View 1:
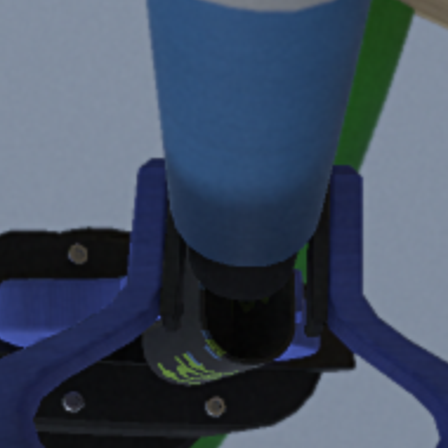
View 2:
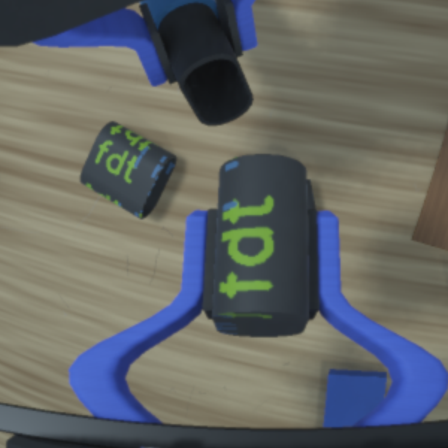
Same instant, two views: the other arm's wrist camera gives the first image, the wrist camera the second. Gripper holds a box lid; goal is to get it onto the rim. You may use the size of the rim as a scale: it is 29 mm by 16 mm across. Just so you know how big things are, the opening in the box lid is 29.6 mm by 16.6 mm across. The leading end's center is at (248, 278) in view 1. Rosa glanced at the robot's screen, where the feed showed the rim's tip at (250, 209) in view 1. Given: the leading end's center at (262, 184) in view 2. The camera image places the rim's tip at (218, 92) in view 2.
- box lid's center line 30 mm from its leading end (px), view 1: (189, 309)
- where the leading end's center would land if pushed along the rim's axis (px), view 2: (219, 88)
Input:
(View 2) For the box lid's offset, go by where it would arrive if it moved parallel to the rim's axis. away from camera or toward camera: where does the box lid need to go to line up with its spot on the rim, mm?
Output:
away from camera, 1.2 mm
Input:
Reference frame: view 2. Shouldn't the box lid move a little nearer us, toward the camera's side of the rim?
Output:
No
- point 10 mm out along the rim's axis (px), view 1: (248, 233)
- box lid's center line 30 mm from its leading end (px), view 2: (260, 316)
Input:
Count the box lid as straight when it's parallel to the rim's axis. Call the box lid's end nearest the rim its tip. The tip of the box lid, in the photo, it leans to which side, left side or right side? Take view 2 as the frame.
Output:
right
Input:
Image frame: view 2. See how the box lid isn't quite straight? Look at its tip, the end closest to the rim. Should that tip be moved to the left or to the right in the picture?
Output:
Left
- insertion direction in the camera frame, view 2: [-0.32, -0.71, 0.63]
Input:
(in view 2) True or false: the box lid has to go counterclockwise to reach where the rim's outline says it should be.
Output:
True.
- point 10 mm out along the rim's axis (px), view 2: (231, 122)
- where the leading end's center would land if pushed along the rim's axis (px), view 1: (253, 217)
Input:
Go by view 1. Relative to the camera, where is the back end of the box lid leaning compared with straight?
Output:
Away from the camera
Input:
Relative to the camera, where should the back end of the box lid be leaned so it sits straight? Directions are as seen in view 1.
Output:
Toward the camera
